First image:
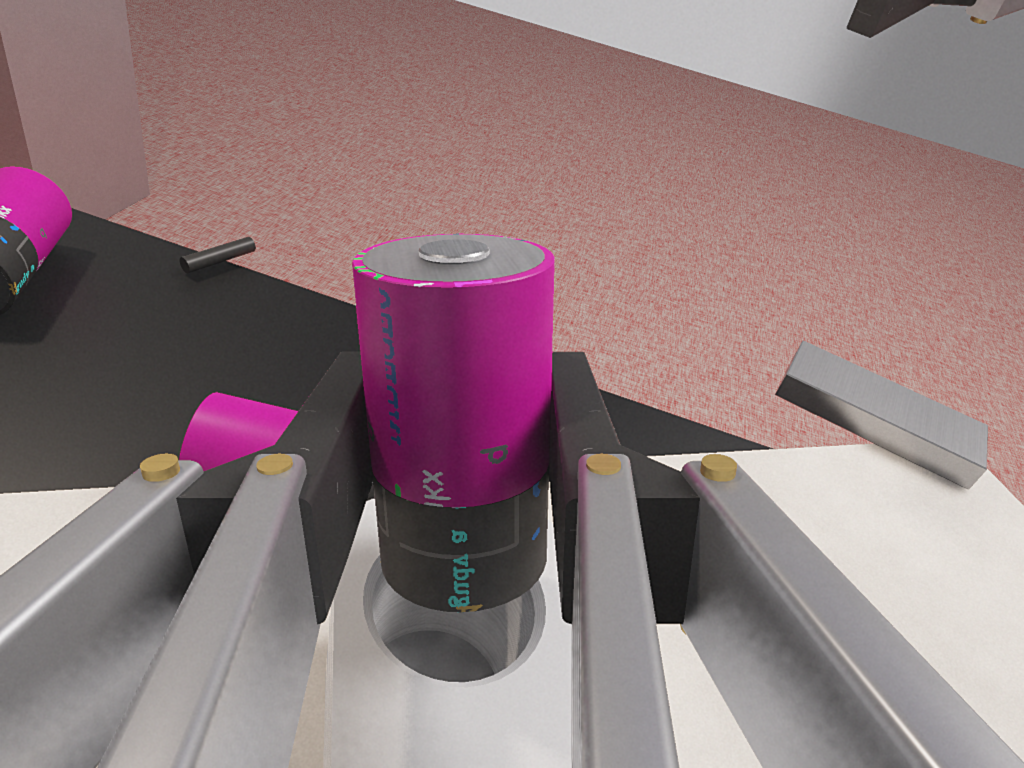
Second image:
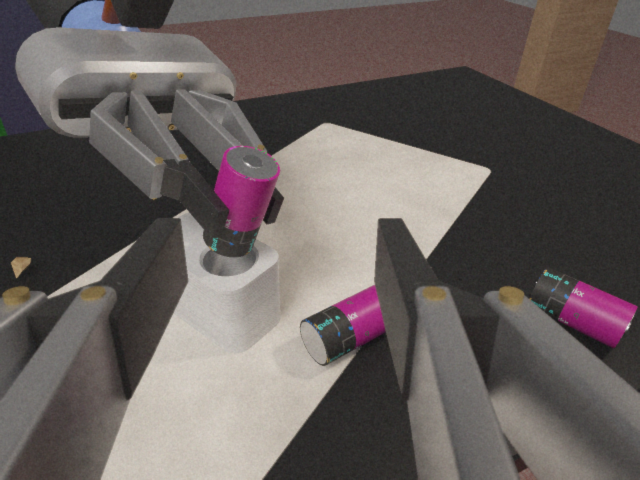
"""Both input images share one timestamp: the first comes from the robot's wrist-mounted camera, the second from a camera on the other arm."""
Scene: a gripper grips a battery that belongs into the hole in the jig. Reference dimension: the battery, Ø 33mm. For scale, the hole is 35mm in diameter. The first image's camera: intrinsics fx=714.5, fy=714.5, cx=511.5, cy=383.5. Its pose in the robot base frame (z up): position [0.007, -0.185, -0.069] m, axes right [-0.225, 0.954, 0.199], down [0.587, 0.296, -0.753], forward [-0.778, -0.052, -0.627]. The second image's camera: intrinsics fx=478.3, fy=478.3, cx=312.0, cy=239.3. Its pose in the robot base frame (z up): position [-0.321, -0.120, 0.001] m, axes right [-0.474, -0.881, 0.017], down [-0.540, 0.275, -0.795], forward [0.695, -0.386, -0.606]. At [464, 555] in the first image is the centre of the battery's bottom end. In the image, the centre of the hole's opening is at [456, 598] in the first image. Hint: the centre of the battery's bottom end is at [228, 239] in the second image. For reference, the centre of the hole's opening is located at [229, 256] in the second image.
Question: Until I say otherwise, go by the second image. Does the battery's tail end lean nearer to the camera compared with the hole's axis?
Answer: yes
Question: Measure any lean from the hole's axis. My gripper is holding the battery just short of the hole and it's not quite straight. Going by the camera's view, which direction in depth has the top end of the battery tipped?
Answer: Toward the camera
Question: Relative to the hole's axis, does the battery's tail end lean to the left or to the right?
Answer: right
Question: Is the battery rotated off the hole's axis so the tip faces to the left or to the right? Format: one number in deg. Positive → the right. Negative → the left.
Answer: -17
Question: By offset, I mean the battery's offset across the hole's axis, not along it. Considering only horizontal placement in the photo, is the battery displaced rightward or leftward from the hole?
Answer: It's displaced rightward.
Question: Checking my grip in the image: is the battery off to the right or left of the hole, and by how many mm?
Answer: Right, 1 mm
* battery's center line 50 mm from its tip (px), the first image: [456, 318]
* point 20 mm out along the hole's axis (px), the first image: [472, 540]
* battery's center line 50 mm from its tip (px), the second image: [247, 177]
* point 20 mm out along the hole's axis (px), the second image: [226, 232]
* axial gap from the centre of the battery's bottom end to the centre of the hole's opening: 1.4 cm
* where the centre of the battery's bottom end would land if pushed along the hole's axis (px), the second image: [230, 256]
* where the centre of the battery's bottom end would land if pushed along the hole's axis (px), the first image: [453, 596]
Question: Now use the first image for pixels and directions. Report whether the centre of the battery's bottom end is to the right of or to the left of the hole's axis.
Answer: left
